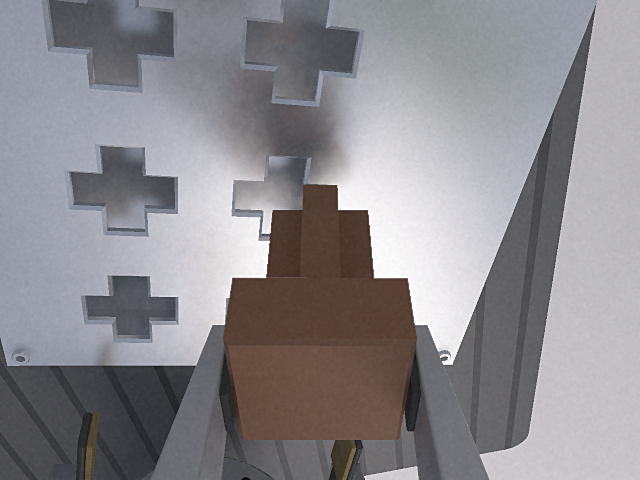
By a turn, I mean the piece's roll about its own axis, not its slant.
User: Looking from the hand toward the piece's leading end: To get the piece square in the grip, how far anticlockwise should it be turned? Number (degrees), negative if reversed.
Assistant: +0.1
